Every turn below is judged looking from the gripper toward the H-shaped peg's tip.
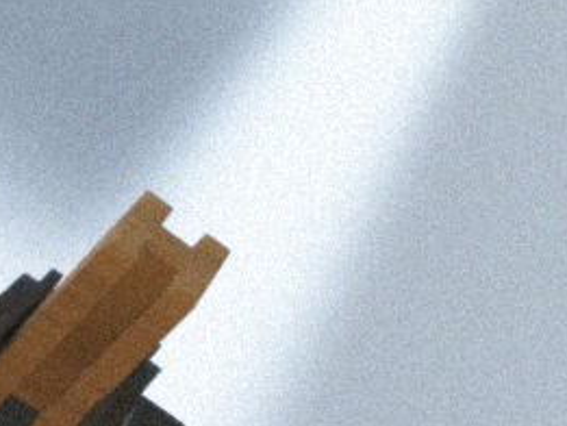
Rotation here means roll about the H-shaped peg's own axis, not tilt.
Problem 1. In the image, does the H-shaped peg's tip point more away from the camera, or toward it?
toward
